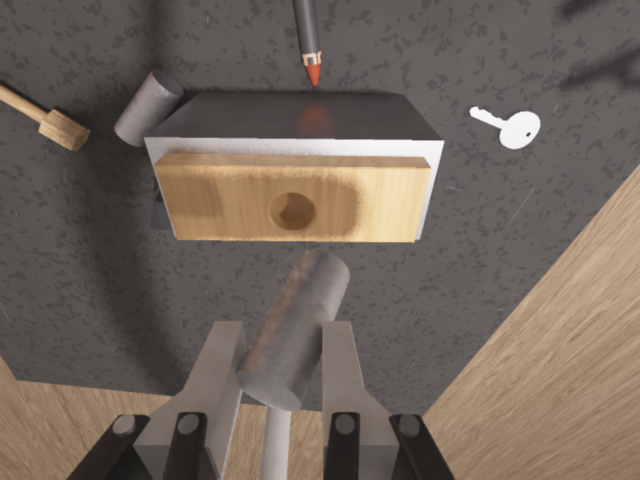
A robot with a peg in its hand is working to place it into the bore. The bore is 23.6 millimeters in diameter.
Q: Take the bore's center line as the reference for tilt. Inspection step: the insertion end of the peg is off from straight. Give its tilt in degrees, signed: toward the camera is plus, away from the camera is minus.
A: 7°

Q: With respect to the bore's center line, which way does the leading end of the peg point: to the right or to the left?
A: right

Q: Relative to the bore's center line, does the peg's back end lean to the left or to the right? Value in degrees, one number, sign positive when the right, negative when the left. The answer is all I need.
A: -19

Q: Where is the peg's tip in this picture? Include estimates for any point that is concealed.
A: [323, 270]

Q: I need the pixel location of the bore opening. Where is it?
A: [291, 213]

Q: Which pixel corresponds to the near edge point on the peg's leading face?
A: [324, 251]

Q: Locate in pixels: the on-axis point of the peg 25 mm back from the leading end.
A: [300, 318]

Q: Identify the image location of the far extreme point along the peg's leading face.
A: [322, 287]

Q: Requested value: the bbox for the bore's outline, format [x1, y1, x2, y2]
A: [269, 193, 314, 231]

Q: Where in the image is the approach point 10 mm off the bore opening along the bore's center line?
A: [290, 224]

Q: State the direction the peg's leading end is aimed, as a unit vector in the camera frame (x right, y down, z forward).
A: [0.34, -0.64, 0.69]

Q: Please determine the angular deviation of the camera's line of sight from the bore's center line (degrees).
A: 33°

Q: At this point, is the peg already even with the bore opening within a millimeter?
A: no

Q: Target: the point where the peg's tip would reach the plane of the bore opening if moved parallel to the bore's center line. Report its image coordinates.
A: [322, 214]

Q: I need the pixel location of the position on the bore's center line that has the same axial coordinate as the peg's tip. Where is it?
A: [284, 269]
